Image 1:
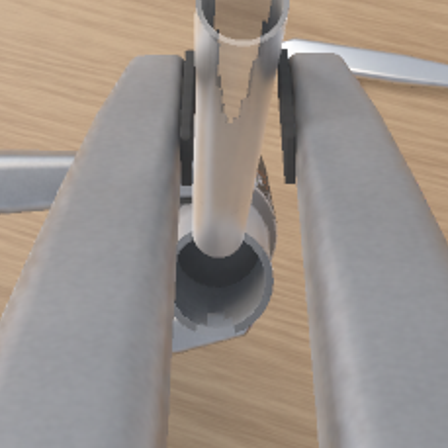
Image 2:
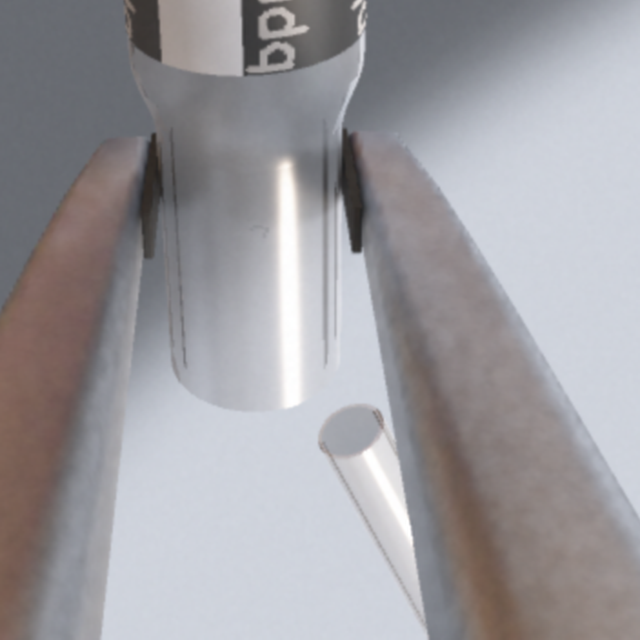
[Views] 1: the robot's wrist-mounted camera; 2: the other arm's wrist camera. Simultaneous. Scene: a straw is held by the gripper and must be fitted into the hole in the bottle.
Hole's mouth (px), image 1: [217, 280]
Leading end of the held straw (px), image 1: [218, 231]
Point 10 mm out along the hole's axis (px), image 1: [217, 294]
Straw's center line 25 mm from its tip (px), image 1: [221, 201]
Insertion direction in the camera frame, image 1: [-0.02, -0.06, 1.00]
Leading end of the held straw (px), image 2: [350, 430]
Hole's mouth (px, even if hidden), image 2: [255, 354]
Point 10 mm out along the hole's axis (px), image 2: [257, 420]
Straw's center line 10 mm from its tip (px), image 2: [379, 483]
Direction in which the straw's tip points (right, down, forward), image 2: [-0.39, -0.78, -0.50]
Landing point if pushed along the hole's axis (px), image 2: [352, 343]
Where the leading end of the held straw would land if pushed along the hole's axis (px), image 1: [218, 216]

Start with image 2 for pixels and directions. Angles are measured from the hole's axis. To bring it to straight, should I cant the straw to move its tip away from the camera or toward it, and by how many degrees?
Tip away from the camera, 4°

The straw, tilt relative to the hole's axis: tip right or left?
Left

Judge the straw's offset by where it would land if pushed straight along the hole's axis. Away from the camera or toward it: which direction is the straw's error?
Away from the camera.

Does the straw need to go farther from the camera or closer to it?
Closer to the camera, by 2 mm.

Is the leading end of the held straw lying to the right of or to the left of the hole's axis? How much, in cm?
1.1 cm right

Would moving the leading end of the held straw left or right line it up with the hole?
Left
